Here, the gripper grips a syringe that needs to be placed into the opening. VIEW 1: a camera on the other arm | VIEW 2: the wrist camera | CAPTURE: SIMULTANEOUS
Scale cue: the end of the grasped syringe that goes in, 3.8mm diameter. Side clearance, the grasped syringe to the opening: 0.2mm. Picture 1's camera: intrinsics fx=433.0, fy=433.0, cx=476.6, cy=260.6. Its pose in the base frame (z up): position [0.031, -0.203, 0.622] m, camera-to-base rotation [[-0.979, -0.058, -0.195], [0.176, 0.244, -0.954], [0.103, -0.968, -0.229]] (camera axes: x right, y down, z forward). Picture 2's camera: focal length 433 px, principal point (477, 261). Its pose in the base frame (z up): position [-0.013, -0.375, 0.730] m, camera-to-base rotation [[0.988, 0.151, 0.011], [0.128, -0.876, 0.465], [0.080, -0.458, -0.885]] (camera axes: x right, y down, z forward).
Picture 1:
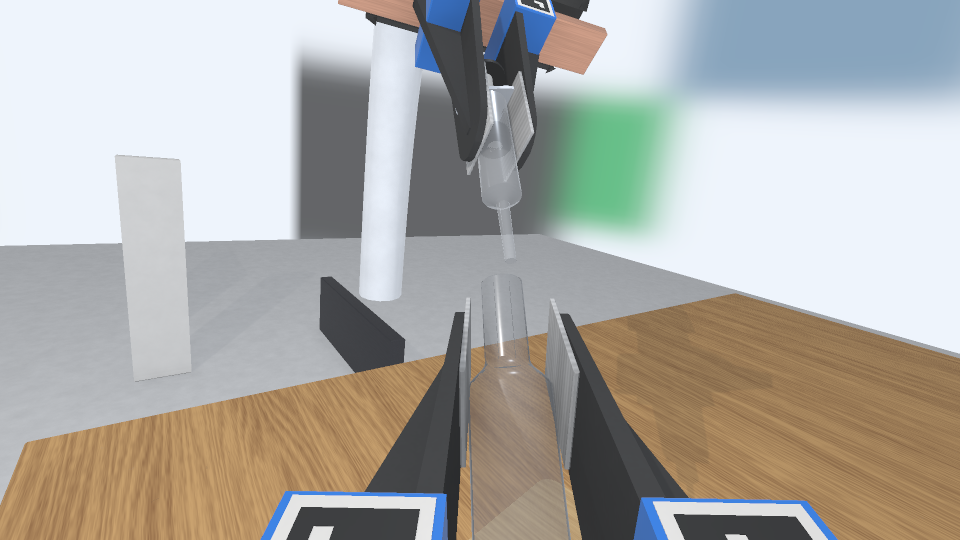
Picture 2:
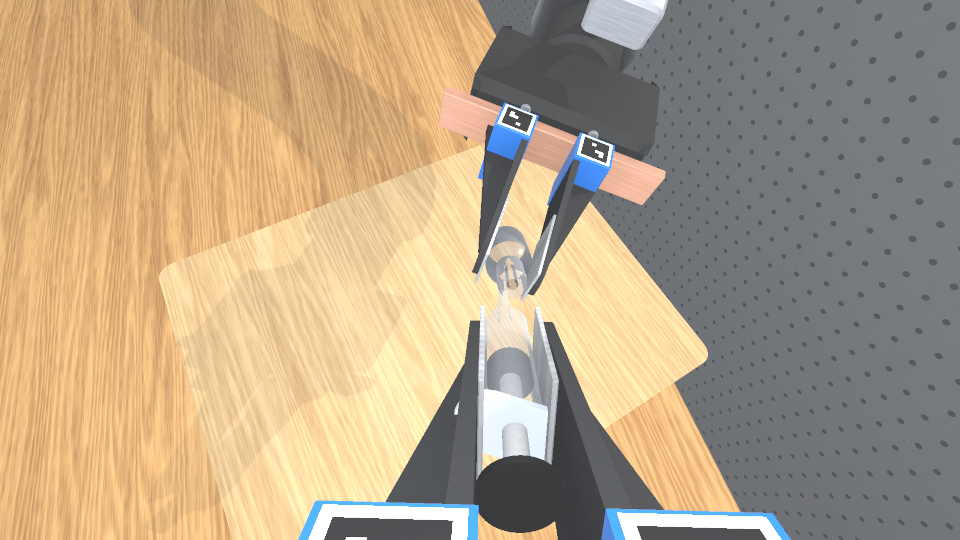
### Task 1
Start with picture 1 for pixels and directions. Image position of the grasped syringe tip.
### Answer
(510, 261)

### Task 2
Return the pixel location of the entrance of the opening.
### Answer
(501, 282)

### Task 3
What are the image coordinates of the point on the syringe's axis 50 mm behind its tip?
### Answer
(493, 136)

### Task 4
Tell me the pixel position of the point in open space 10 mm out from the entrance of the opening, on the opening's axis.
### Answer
(498, 249)

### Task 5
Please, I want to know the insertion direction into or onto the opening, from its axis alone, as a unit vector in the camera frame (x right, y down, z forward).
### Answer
[0.04, 0.88, -0.47]

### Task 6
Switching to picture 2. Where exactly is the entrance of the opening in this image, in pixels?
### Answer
(512, 284)

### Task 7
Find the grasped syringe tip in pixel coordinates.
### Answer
(502, 293)

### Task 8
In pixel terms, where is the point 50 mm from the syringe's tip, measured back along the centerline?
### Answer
(510, 379)

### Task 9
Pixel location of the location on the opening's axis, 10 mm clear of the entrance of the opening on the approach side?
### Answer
(514, 293)

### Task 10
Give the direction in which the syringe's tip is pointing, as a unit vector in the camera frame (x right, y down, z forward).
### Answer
[0.02, -0.33, 0.94]

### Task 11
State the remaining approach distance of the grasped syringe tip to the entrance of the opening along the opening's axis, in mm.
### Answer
7.2 mm

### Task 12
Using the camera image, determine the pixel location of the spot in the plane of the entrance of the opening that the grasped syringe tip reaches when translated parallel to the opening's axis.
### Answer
(502, 286)

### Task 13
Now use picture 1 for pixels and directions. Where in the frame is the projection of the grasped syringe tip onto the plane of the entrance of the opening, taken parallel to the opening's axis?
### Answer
(512, 284)

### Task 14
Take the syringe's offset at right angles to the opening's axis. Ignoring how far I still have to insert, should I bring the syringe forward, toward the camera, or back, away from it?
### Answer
I should bring it forward.

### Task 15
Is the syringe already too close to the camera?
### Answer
No

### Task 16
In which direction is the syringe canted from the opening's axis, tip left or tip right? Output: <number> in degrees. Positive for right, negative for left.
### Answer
2

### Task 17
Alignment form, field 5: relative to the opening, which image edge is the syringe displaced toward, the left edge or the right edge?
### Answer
Right edge

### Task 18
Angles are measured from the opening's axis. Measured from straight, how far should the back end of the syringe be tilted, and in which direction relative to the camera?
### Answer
4°, toward the camera

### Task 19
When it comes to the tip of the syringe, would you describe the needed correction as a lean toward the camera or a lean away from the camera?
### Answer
Away
